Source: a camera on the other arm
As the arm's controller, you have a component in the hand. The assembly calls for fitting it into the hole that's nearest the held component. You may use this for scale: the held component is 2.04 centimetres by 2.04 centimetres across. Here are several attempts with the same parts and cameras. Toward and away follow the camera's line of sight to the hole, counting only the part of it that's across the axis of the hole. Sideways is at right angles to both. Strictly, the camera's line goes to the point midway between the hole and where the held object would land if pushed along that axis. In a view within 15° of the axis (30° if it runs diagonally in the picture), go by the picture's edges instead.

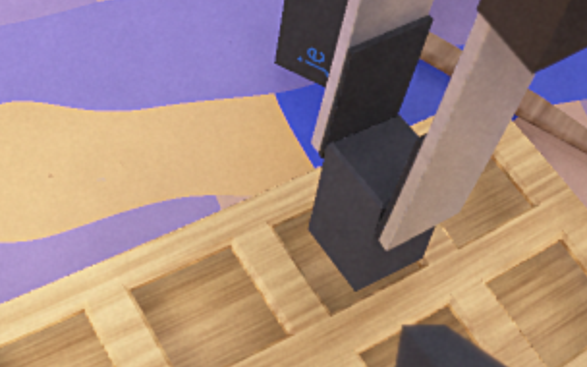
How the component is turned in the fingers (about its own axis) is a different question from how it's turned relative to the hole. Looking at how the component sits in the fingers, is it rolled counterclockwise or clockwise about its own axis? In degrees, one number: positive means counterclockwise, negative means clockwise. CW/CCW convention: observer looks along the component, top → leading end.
0
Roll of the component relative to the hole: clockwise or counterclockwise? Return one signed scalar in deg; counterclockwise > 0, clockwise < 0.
0
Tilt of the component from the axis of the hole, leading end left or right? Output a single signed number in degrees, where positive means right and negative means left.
2
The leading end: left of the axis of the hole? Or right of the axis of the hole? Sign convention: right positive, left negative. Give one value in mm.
4.1
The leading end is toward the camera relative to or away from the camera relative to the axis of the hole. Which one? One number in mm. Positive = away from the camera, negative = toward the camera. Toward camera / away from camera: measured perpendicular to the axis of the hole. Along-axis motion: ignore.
-0.9
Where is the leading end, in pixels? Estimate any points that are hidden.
x=364, y=246
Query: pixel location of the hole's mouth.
x=348, y=243
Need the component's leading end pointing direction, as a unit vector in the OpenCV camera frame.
[0.02, 0.66, 0.75]

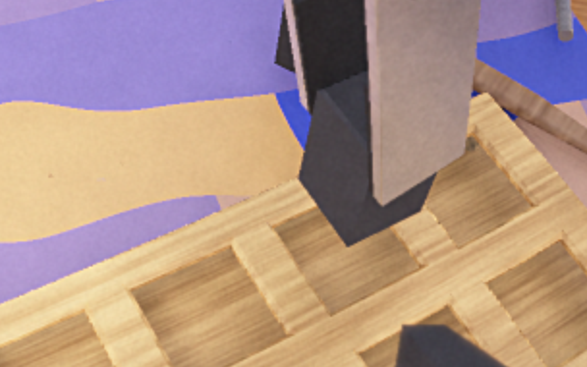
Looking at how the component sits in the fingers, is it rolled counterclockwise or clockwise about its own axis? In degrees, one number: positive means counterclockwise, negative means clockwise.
0
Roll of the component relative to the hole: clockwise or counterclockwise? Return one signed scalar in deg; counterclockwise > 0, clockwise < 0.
0
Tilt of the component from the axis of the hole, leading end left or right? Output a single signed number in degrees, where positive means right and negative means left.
0
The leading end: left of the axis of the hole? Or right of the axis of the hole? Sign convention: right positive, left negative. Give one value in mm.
-1.1
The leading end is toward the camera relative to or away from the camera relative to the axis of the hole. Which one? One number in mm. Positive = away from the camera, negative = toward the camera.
-1.7
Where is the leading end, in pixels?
x=358, y=197
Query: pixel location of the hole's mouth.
x=348, y=243
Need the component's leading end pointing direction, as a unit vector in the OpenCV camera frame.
[0.03, 0.60, 0.80]

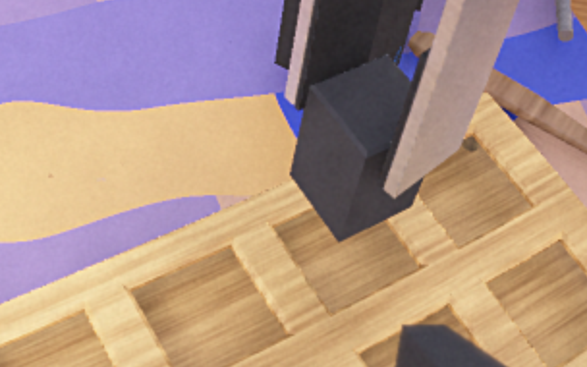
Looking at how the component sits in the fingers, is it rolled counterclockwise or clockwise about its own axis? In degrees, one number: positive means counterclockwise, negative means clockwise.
-10
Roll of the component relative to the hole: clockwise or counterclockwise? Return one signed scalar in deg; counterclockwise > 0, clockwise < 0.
0
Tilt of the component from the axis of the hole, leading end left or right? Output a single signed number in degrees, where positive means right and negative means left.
0
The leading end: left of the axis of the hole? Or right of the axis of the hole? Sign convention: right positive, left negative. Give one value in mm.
-3.3
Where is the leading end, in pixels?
x=350, y=192
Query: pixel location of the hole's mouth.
x=348, y=243
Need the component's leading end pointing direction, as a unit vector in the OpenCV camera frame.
[0.02, 0.60, 0.80]

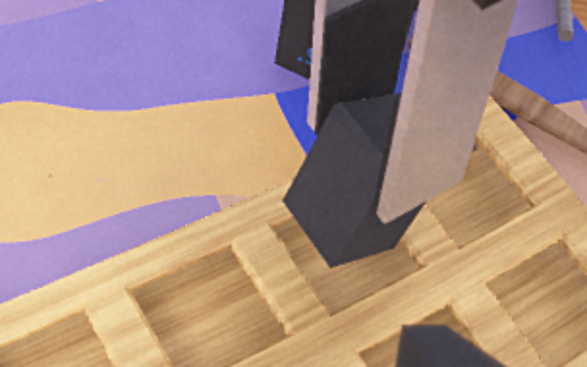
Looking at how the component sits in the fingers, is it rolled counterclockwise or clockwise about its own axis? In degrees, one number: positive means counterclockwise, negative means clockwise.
0
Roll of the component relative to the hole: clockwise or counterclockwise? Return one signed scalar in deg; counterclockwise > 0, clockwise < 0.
0
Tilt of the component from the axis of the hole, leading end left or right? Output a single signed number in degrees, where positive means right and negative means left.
-11
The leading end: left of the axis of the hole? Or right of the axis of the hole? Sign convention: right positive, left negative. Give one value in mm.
-3.7
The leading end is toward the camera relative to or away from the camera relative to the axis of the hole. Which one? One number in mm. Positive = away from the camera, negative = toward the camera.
-4.8
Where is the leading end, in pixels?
x=337, y=227
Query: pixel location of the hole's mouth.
x=348, y=243
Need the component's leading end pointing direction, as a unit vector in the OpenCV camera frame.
[-0.24, 0.69, 0.68]

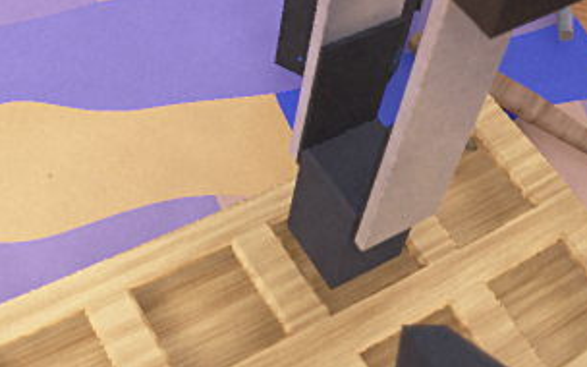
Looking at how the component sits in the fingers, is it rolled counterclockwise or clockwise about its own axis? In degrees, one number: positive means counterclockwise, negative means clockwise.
0
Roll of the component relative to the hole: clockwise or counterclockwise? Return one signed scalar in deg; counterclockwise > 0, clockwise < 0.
0
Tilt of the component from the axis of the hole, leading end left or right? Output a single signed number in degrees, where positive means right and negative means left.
0
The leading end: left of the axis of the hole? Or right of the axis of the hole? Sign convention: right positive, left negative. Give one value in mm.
-1.4
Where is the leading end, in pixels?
x=342, y=242
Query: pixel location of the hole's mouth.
x=348, y=243
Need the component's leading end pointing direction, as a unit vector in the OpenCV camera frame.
[0.03, 0.59, 0.80]

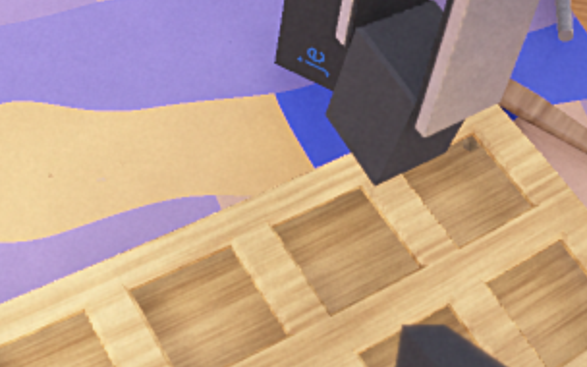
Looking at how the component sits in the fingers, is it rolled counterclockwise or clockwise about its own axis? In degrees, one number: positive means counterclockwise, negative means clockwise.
0
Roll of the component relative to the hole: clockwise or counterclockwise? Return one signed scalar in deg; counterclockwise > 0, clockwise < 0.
0
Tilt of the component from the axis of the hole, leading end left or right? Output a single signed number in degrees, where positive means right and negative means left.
-5
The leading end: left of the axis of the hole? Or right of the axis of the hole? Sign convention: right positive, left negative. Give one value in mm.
0.1
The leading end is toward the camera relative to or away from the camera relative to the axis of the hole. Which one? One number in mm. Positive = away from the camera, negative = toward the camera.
9.9
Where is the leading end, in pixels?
x=384, y=135
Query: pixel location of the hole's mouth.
x=348, y=243
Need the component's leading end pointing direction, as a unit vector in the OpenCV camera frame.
[-0.02, 0.52, 0.85]

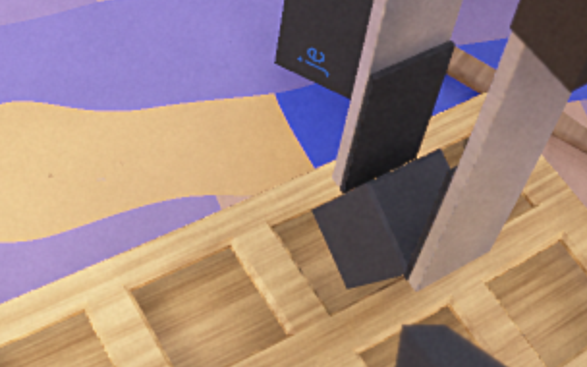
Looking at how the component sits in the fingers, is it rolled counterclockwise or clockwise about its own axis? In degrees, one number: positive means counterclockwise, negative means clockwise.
0
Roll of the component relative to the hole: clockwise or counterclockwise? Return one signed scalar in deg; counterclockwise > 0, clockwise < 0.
0
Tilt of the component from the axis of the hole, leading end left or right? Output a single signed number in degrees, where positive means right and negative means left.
-19
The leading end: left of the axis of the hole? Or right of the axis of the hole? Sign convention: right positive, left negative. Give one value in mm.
2.6
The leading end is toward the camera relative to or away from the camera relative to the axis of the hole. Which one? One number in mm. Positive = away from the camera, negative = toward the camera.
-0.2
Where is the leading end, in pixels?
x=363, y=233
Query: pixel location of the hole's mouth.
x=348, y=243
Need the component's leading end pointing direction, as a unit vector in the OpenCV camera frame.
[-0.16, 0.22, 0.96]

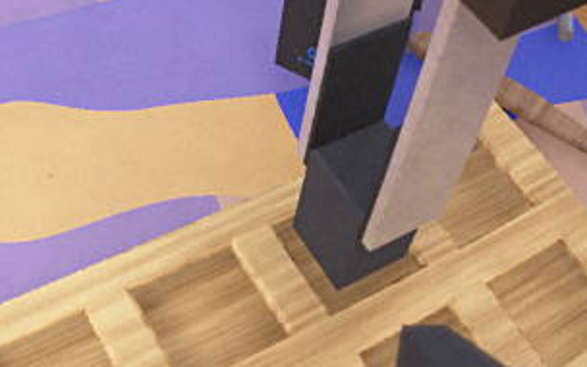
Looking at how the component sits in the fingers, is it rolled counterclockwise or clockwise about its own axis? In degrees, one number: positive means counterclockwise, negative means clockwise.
0
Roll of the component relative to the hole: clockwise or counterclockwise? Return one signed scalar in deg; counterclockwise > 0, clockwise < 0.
0
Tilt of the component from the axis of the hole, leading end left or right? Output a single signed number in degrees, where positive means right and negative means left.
0
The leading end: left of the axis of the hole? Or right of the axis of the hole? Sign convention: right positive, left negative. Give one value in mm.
0.0
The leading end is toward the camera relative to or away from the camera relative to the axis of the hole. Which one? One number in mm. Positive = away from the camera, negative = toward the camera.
0.0
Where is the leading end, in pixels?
x=348, y=243
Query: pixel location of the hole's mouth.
x=348, y=243
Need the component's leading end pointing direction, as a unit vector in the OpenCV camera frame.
[0.02, 0.60, 0.80]
